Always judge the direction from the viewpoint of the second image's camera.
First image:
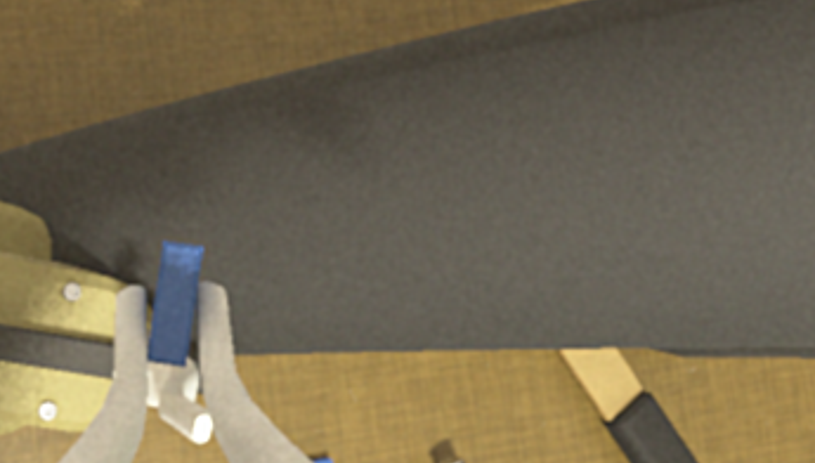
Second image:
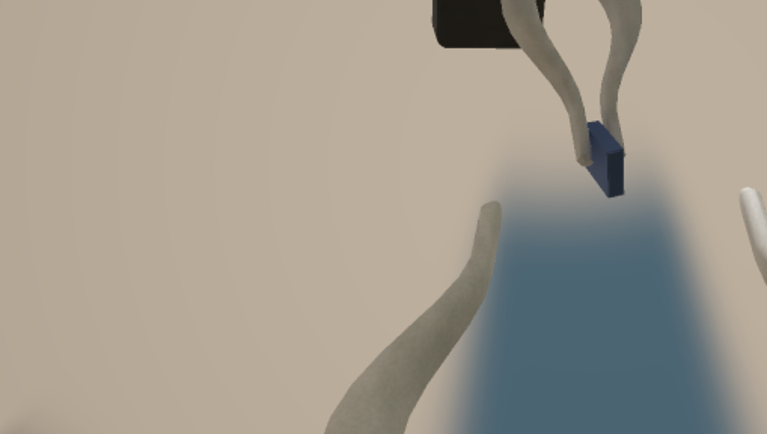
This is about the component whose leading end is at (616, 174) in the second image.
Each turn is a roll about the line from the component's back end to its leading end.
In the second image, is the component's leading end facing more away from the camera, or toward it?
toward

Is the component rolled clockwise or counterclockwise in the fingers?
counterclockwise

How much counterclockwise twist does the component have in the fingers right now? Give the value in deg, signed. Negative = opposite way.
11
